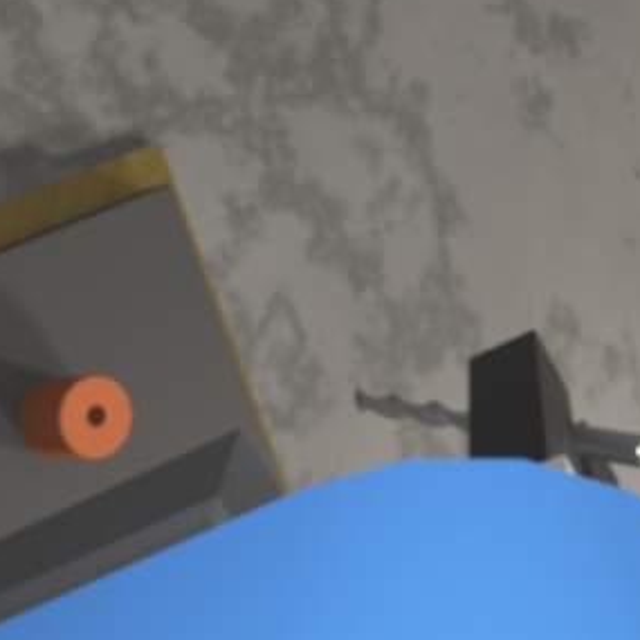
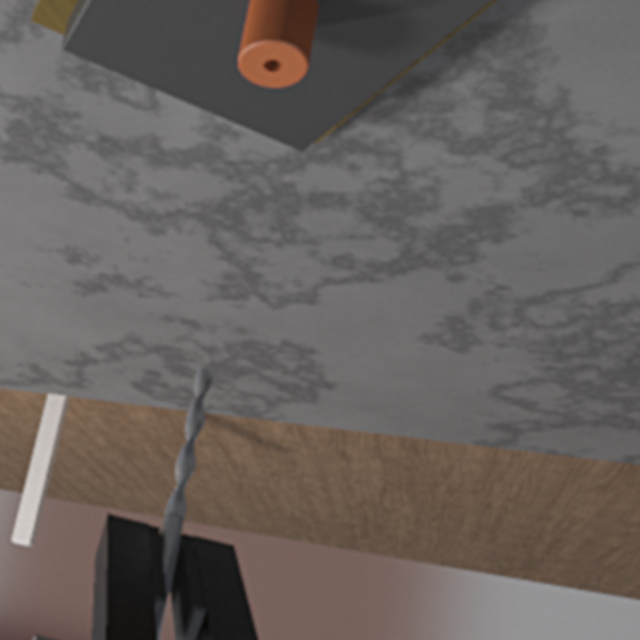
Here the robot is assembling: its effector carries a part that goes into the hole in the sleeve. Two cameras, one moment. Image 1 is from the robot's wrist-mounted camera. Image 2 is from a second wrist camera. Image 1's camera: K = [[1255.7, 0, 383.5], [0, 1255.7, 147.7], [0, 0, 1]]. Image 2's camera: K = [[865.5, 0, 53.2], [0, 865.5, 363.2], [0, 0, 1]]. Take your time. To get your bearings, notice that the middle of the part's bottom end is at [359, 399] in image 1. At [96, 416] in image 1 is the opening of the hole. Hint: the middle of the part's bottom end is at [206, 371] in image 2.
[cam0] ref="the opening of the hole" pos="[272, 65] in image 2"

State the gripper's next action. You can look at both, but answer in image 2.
Swing the part's tail end 9 degrees away from the camera, pivoting on its leading end. Shift the part 1.8 mm right and 2.6 mm toward the camera. Then push it straight in.
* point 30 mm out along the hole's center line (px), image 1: [180, 412]
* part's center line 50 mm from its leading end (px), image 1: [595, 443]
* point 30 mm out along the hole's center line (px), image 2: [251, 176]
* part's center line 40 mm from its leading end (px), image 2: [166, 554]
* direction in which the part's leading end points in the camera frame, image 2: [0.26, -0.85, 0.45]
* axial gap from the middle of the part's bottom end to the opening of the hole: 76.0 mm
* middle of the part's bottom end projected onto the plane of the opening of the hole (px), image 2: [263, 72]
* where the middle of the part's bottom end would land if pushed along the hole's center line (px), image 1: [110, 411]
